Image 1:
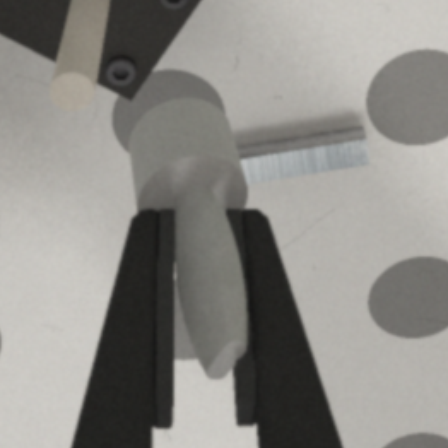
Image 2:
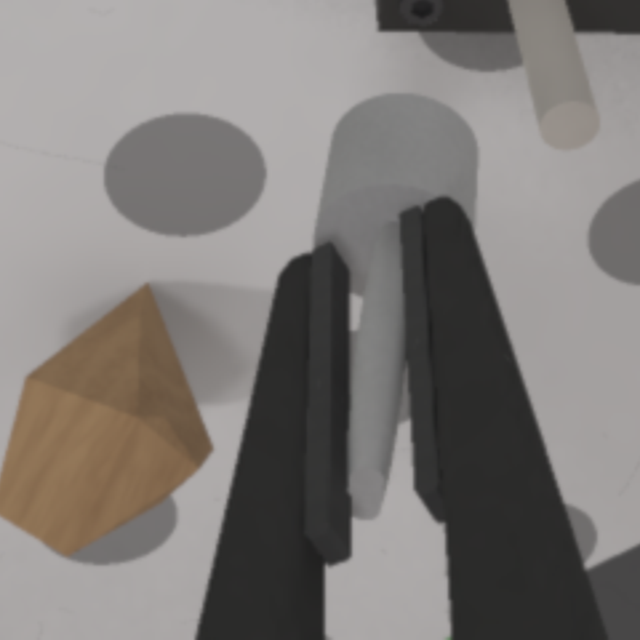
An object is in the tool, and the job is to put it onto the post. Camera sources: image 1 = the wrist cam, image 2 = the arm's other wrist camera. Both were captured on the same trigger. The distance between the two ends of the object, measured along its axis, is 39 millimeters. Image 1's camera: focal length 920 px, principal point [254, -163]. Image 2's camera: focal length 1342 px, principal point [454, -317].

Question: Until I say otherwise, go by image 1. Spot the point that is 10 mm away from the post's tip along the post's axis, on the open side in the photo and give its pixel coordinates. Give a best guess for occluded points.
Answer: [63, 131]

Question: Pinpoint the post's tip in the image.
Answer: [72, 92]

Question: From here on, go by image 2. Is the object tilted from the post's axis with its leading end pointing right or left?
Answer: Right

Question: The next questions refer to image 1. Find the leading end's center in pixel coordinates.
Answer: [180, 139]

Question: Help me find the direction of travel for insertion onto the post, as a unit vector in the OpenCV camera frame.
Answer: [-0.07, -0.31, 0.95]

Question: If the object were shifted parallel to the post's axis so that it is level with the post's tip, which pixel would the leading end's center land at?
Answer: [180, 134]

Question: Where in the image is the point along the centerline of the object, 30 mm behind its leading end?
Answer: [212, 295]

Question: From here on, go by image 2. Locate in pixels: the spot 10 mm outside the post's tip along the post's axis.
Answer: [587, 192]

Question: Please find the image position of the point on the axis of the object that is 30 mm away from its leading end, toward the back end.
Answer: [376, 392]

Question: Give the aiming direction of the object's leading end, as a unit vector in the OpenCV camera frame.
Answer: [0.05, -0.40, 0.91]

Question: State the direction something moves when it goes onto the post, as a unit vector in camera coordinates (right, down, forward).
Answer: [-0.11, -0.40, 0.91]

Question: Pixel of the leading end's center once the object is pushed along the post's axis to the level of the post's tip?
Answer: [403, 140]

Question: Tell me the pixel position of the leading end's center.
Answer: [404, 149]

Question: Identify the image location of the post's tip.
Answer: [570, 126]

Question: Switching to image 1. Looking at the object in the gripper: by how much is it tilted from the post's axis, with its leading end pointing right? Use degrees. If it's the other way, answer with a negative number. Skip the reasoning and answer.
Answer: -9

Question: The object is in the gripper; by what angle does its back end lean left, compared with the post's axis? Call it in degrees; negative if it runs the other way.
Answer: -9

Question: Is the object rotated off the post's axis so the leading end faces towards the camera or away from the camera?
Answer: Towards

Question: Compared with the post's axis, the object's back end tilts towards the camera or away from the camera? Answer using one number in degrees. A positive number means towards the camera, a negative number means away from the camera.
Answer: -3

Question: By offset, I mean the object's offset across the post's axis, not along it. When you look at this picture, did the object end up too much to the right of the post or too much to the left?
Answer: right

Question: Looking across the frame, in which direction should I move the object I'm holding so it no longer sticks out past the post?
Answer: To the left.

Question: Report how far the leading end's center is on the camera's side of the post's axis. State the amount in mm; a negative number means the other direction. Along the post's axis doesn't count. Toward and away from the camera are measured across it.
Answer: -6.3
